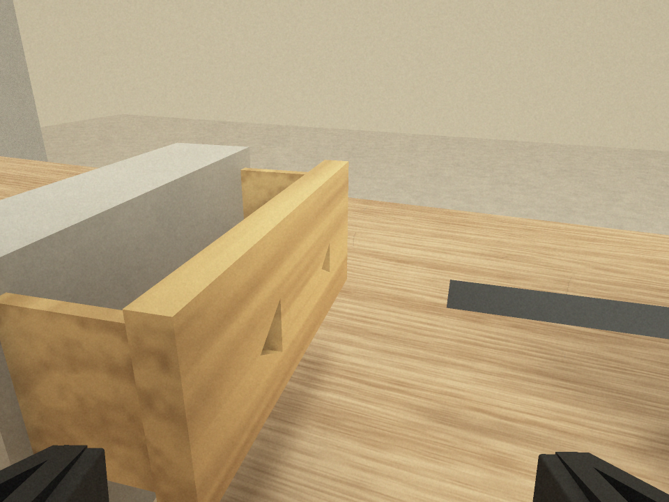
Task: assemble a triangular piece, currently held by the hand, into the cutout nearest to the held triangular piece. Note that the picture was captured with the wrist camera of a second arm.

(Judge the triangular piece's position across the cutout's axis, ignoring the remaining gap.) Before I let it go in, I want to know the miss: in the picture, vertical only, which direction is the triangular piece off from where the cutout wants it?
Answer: Down
